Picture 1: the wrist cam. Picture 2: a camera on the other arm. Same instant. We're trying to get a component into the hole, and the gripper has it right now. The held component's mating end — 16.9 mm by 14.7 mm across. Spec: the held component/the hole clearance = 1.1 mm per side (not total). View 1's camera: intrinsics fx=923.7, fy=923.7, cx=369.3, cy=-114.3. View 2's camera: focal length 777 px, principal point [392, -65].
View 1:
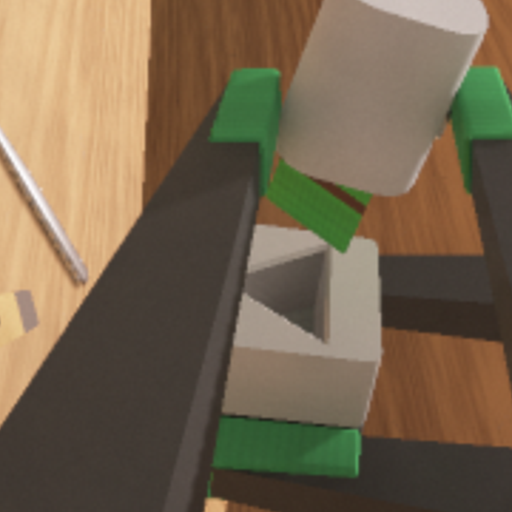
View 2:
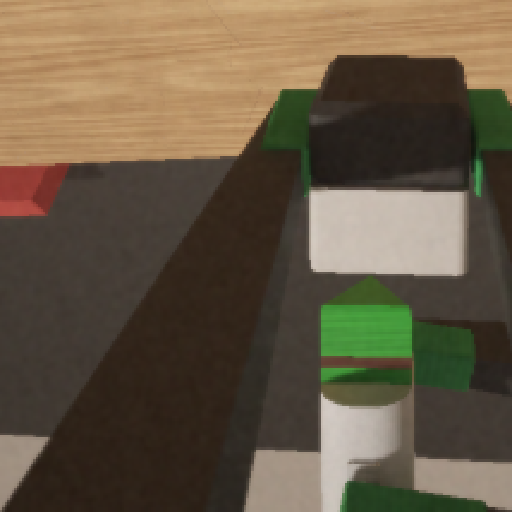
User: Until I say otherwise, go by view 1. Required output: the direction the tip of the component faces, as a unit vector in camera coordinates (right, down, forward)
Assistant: [-0.34, 0.87, 0.36]
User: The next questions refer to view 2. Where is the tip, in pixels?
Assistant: [367, 294]
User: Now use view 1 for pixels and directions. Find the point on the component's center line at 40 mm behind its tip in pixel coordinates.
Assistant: [398, 26]
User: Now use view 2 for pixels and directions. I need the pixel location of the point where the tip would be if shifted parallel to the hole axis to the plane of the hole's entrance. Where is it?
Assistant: [367, 233]
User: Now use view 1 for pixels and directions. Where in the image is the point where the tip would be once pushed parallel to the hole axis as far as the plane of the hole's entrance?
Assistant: [307, 267]
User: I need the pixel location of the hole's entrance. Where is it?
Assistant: [291, 285]
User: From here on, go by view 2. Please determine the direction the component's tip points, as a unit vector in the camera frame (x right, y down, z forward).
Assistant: [-0.01, -1.00, 0.03]
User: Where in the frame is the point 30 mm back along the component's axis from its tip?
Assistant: [369, 454]
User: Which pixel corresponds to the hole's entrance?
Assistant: [392, 227]
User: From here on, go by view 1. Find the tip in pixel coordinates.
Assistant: [318, 212]
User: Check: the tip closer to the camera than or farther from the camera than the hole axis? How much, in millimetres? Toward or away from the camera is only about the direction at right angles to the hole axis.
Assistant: farther, 4.9 mm
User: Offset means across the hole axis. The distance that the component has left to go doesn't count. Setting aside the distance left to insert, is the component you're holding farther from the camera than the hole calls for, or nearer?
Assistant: Farther
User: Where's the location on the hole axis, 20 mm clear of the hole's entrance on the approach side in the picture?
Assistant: [309, 194]
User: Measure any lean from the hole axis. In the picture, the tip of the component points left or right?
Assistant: left
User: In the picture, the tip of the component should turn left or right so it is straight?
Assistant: right
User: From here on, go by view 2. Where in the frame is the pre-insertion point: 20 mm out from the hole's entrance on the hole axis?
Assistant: [392, 323]
